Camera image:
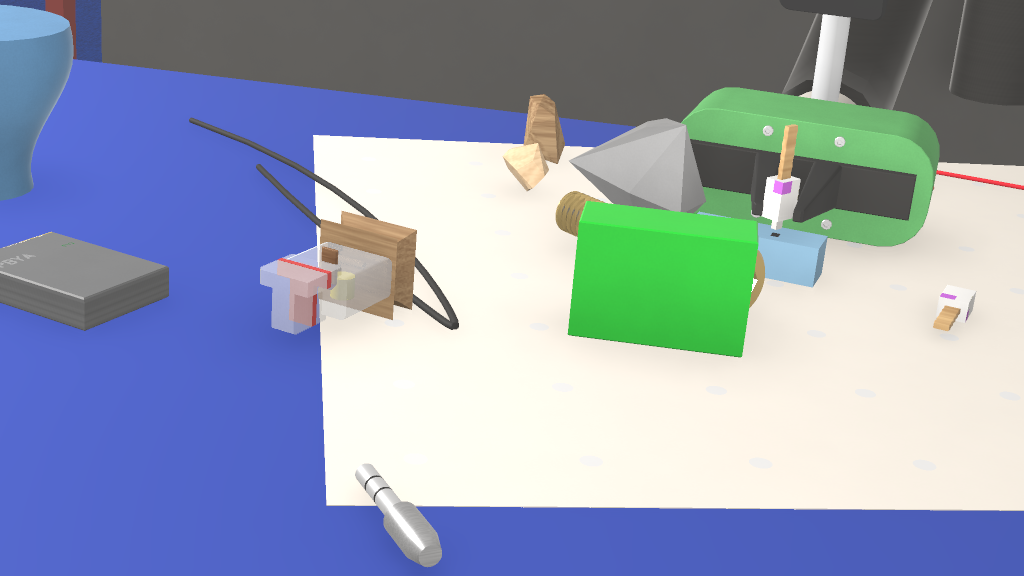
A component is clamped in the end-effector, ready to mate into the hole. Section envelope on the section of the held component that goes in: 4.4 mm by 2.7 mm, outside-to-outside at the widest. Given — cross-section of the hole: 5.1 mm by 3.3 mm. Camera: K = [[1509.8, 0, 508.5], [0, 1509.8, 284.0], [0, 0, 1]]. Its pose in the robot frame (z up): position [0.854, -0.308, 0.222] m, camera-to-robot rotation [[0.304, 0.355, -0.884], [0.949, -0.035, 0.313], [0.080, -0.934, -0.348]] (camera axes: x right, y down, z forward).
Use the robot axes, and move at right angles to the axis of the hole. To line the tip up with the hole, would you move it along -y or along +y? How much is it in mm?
0 mm
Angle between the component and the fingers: 90.0°
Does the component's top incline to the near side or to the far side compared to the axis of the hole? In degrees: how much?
0.0°
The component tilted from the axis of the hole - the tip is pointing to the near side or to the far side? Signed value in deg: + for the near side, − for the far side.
0.0
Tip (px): (776, 228)
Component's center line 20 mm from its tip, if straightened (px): (782, 185)
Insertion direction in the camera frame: [-0.08, 0.93, 0.35]
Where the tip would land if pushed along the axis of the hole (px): (775, 234)
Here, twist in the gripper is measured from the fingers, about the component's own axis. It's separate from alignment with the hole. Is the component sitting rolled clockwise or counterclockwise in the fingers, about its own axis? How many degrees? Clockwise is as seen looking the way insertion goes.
Hard to tell from this view: probably between 36.0° clockwise and 10.0° counterclockwise. I'd look again from closer, or from another side.
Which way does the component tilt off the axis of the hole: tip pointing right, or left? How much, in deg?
0.0°
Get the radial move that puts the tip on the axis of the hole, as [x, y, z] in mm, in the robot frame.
[0.5, -0.3, 0.0]
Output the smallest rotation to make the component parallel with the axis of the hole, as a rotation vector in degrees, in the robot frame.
[0, 0, 0]
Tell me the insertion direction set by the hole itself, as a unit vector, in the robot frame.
[0.00, 0.00, -1.00]
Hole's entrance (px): (775, 234)
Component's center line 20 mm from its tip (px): (782, 185)
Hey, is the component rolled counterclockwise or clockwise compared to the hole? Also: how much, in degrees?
Can't tell exactly from this view: somewhere between 39.0° clockwise and 7.0° counterclockwise. A closer look or another angle would help.
